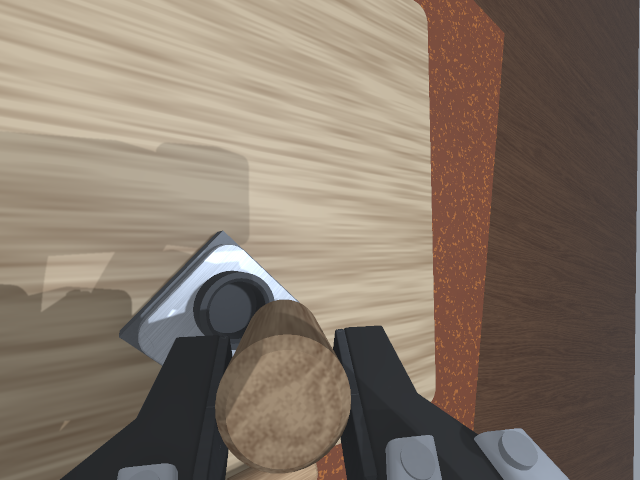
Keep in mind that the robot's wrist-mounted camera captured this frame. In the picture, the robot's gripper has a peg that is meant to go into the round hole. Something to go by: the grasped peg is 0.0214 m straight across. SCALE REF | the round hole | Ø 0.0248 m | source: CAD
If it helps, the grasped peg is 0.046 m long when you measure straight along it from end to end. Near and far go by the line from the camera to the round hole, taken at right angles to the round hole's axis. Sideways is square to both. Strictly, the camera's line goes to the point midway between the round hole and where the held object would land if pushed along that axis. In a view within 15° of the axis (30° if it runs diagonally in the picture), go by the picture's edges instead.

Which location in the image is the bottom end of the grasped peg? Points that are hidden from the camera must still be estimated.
(283, 334)

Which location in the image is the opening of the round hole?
(239, 310)

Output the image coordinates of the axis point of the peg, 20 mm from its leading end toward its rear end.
(283, 355)

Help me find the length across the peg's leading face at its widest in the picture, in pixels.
60

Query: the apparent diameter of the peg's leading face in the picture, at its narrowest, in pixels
58

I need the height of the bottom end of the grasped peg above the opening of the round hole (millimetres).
46.0

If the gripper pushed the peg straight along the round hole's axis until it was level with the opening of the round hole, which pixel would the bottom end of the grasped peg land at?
(236, 309)

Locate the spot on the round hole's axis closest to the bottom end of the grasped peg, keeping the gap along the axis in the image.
(287, 335)

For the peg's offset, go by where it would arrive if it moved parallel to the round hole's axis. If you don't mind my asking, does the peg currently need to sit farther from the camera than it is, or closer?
farther

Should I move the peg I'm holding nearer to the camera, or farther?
I should move it farther.

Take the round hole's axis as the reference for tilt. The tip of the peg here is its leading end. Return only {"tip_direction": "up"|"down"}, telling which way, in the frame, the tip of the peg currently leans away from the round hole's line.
{"tip_direction": "up"}

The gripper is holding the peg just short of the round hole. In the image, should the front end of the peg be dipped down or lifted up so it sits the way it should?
down

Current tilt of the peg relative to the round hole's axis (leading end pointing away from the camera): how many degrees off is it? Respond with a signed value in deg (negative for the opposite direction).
+22.5

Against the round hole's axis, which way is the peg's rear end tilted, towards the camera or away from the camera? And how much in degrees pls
22.5° towards
